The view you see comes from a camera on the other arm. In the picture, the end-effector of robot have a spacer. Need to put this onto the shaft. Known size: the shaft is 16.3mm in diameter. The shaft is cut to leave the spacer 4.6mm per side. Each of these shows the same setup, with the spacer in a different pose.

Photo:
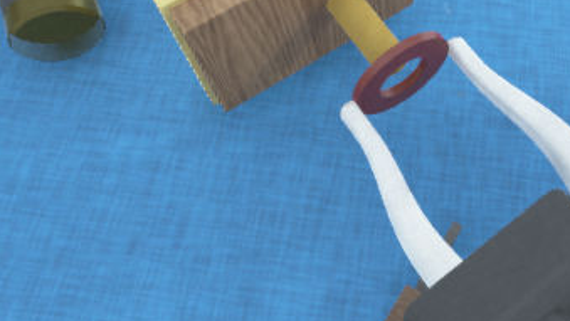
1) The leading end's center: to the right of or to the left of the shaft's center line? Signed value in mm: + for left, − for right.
0.0
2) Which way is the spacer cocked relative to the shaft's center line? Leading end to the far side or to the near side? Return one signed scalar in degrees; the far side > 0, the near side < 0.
0
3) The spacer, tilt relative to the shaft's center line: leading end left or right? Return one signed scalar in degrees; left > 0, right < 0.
0
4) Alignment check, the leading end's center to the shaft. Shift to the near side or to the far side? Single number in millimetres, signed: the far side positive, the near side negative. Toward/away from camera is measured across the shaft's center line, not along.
0.0
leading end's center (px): [398, 70]
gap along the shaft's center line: 2.0 mm

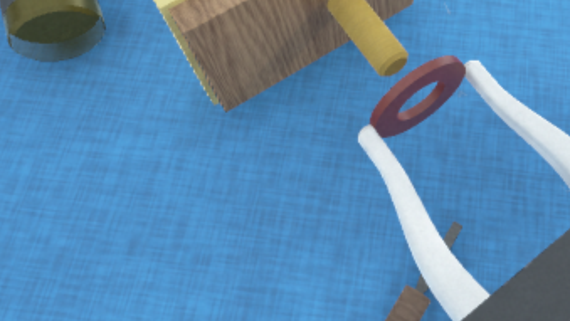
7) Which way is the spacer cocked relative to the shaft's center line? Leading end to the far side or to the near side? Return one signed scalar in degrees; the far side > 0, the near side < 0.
0
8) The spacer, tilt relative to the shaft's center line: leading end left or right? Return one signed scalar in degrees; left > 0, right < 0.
0
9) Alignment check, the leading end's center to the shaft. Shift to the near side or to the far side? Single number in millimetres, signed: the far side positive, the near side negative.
-4.6
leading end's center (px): [415, 93]
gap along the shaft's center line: 13.8 mm

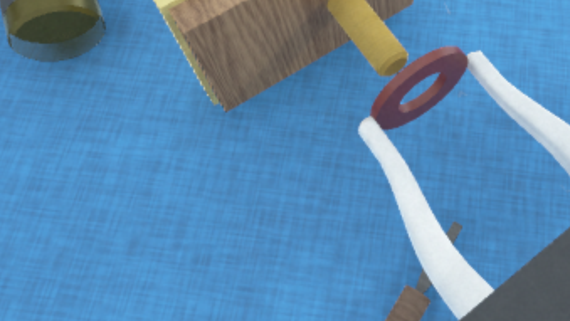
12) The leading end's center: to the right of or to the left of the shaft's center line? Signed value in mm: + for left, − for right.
-2.3
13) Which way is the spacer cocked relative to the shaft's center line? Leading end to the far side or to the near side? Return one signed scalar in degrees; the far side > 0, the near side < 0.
0
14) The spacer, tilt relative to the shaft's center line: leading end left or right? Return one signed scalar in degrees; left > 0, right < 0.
0
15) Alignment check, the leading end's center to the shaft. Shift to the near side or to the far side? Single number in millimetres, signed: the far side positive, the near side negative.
1.1
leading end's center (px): [416, 85]
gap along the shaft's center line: 13.2 mm

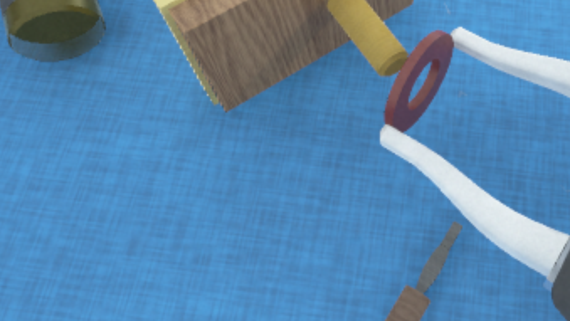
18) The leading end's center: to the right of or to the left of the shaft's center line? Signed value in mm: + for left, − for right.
-3.4
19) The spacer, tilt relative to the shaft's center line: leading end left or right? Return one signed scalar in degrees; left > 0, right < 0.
21
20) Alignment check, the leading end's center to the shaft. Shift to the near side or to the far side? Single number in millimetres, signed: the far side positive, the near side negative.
-1.8
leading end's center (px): [415, 79]
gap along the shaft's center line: 9.8 mm

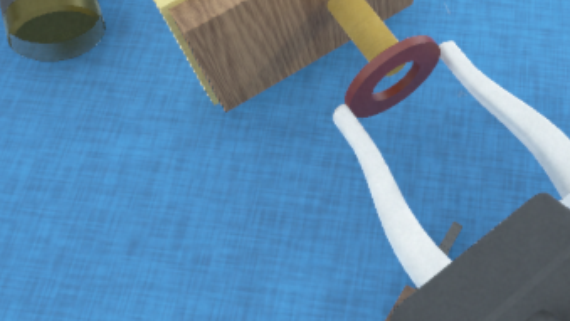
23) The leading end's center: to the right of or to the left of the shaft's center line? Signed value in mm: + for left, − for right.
3.8
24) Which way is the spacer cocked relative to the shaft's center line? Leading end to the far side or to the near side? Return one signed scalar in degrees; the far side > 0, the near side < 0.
0
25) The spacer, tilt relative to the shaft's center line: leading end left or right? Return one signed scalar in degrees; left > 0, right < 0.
0
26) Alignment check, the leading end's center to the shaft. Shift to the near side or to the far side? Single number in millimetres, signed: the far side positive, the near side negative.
-1.8
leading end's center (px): [390, 74]
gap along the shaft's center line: 0.2 mm

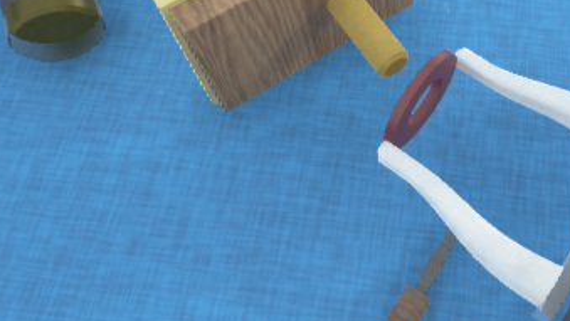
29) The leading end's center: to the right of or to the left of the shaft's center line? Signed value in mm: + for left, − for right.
0.9
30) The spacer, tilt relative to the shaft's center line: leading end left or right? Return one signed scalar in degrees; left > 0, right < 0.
18
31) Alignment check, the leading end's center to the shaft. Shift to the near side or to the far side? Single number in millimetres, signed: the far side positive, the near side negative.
-2.2
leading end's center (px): [417, 97]
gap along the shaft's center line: 16.4 mm

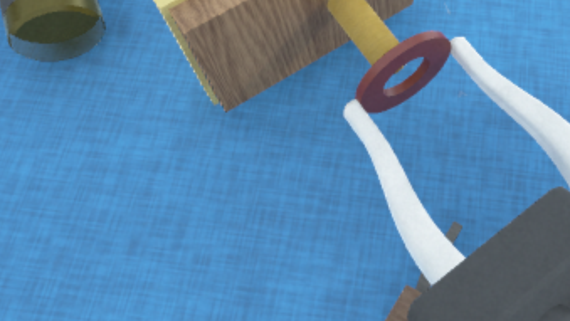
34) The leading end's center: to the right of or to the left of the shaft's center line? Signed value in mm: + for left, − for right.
-1.1
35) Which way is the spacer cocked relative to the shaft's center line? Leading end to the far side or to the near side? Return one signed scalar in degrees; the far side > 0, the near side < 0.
0
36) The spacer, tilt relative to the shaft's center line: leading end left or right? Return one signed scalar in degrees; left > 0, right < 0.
0
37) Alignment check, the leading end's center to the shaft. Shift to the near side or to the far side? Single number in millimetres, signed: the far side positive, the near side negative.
-1.8
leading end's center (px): [401, 69]
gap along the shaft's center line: 1.7 mm

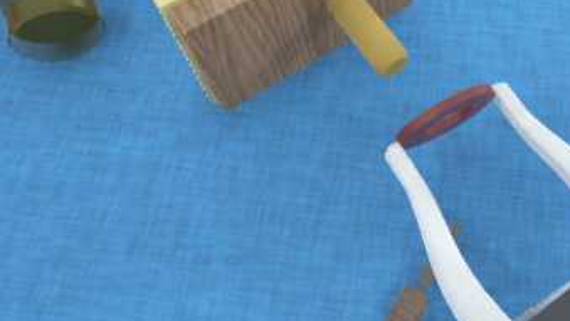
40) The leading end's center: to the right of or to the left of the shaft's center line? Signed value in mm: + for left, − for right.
-3.8
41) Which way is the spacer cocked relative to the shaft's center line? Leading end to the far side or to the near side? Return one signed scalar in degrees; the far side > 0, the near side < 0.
-6
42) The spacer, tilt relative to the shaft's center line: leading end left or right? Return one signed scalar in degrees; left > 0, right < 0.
-8
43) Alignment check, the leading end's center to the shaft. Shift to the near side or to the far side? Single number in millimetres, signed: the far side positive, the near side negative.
-14.0
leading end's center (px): [443, 112]
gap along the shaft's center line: 25.8 mm
